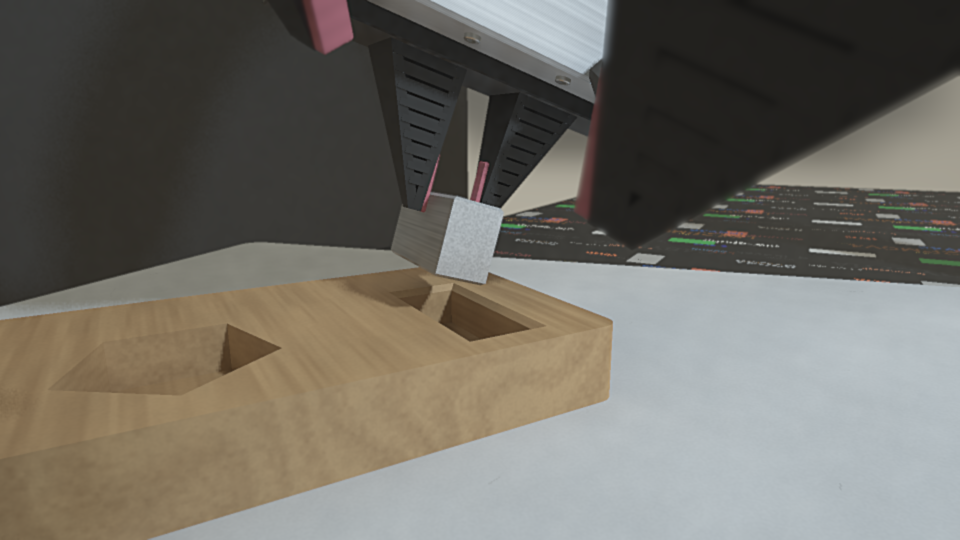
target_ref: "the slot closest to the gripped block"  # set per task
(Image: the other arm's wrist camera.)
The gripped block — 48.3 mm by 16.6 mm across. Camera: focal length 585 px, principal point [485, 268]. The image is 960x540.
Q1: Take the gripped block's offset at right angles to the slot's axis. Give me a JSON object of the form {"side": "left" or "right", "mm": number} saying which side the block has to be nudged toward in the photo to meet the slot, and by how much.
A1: {"side": "right", "mm": 8.6}
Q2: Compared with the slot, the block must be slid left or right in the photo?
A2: Right
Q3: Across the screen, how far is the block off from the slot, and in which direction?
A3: 8.6 mm to the left
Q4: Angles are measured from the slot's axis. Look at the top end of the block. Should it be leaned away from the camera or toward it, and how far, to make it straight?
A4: Toward the camera, 7.9 degrees
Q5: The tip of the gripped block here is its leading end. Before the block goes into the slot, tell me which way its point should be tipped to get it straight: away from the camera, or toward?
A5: Away
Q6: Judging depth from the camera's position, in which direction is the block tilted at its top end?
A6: Away from the camera's position
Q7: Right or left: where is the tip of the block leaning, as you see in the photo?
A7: left
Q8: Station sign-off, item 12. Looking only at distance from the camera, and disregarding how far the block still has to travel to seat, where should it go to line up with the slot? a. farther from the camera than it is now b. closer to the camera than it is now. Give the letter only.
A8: b
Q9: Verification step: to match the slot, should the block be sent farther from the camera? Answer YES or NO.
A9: NO
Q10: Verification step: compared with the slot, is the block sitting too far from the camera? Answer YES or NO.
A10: YES
